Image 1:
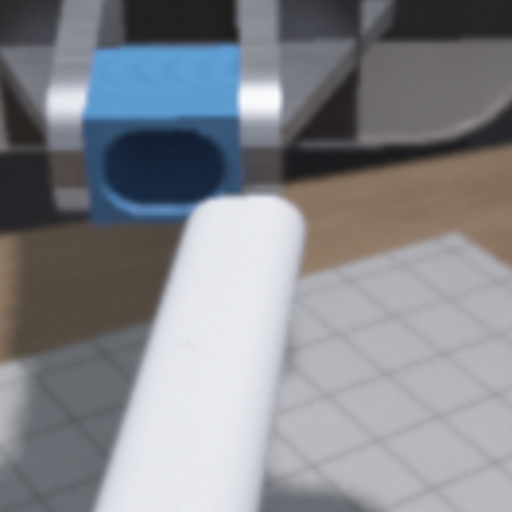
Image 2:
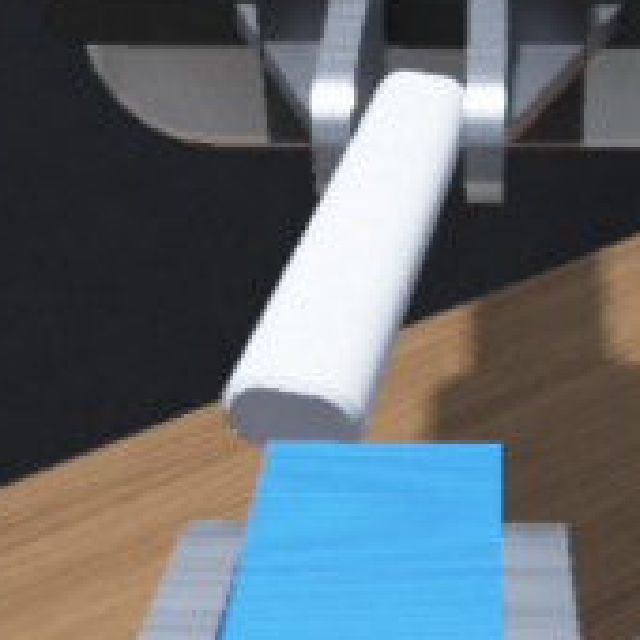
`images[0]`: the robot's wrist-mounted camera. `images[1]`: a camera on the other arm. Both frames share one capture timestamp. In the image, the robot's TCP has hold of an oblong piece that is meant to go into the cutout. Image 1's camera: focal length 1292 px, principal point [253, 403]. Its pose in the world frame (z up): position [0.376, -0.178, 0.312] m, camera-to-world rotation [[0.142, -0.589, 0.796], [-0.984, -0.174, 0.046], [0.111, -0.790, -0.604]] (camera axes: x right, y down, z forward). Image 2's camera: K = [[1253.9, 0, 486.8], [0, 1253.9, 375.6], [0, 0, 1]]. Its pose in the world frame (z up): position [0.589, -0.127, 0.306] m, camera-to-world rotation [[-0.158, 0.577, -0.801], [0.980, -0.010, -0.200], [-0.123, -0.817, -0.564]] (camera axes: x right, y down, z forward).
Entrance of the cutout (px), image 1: [163, 171]
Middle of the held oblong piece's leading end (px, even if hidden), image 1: [246, 229]
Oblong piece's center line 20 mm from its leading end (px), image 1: [222, 326]
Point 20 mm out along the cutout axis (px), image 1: [154, 255]
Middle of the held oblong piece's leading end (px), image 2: [290, 422]
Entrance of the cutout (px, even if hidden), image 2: [387, 510]
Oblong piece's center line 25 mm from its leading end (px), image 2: [350, 281]
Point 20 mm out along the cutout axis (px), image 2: [403, 370]
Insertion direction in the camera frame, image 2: [-0.01, 0.58, -0.81]
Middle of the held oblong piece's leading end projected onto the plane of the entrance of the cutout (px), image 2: [269, 518]
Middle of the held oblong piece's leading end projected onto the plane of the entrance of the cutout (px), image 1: [246, 177]
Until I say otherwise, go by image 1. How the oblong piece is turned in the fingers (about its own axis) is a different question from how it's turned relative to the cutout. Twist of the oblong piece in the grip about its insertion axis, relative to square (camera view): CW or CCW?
CCW
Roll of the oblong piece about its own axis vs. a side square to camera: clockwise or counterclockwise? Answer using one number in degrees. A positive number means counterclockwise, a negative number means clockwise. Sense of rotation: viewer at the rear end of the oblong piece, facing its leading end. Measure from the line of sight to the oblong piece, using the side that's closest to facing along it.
19.7
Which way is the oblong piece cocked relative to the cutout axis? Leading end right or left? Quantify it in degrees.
Right, 7.0 deg
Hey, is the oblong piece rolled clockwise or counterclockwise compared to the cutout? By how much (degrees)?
Counterclockwise, 6.5 deg
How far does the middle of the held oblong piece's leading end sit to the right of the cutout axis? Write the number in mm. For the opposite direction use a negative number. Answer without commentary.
9.9
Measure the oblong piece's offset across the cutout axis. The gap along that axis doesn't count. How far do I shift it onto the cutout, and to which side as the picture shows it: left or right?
9.9 mm to the left
